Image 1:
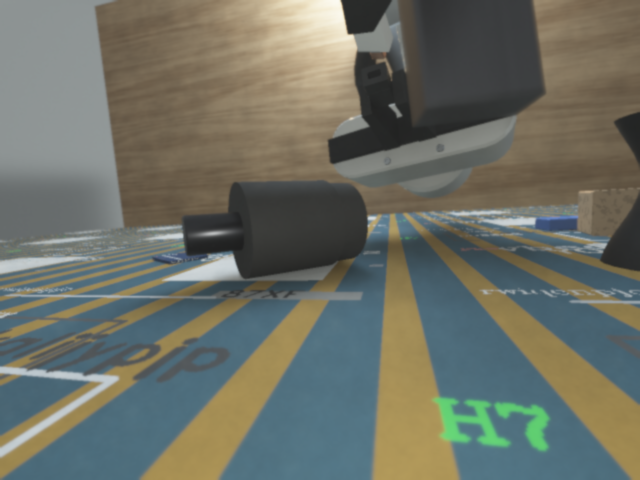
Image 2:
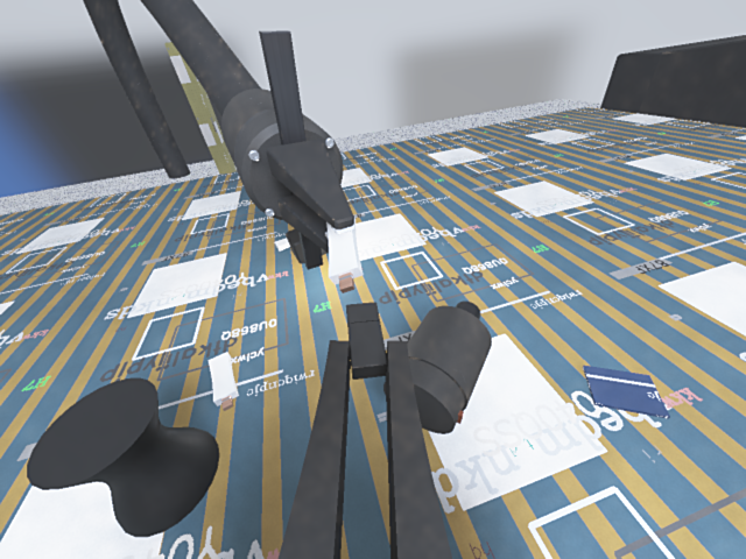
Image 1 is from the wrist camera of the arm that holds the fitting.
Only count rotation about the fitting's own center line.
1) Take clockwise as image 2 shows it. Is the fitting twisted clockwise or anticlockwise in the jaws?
Anticlockwise
